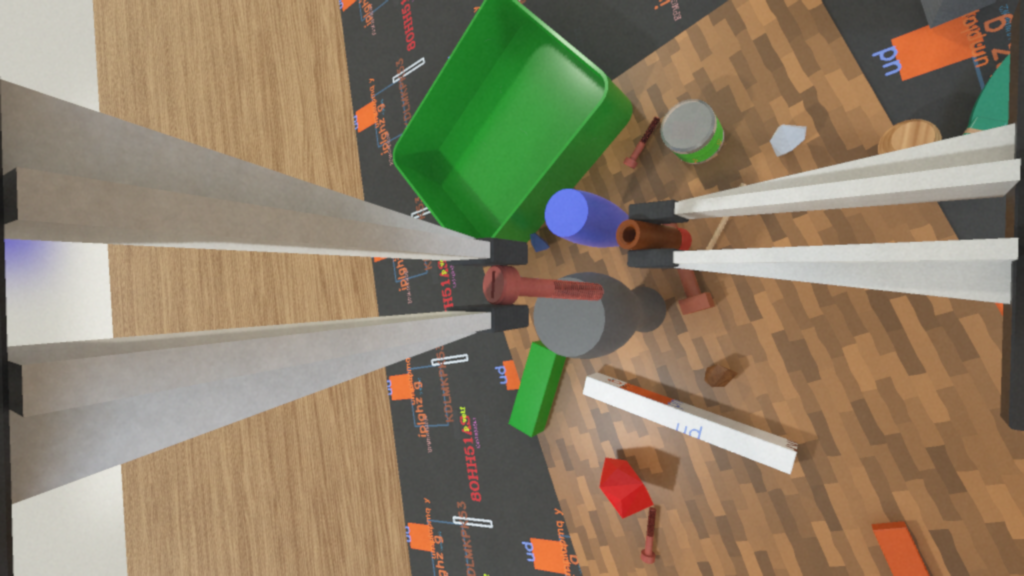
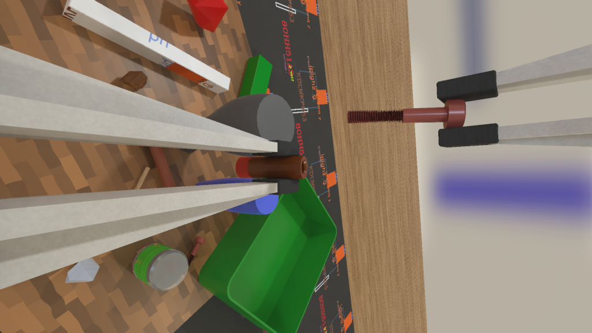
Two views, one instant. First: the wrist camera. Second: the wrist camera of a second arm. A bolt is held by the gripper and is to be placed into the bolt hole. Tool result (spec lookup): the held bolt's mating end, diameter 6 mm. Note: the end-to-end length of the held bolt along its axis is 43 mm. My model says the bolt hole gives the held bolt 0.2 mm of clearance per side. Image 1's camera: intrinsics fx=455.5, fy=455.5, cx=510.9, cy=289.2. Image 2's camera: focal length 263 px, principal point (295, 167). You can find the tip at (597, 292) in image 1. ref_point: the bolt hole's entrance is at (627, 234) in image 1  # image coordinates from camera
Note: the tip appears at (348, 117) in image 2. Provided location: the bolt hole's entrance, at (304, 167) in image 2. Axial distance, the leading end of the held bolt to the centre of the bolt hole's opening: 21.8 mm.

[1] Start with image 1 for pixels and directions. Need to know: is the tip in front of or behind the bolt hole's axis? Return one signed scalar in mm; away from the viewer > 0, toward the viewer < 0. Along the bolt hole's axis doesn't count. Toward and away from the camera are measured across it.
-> -7.2
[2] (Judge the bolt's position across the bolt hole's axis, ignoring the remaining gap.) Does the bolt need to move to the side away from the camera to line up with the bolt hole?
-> Yes
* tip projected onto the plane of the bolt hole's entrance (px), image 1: (637, 292)
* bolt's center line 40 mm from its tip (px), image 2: (452, 114)
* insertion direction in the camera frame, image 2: [-0.94, 0.00, 0.33]
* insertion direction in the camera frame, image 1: [0.80, 0.02, 0.61]
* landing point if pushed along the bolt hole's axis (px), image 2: (300, 120)
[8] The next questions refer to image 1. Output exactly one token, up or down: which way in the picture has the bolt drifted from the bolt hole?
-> down
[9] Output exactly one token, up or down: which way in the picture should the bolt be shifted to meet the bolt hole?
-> up
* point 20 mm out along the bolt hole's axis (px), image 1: (591, 229)
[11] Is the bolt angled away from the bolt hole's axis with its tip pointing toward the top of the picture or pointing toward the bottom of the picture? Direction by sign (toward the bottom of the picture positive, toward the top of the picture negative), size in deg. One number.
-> 2
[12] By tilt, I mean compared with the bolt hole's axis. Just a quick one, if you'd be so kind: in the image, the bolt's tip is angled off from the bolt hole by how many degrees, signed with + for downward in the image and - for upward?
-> +2°
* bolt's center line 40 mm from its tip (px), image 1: (502, 285)
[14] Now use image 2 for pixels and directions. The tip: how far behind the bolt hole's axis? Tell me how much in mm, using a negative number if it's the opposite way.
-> -3.1
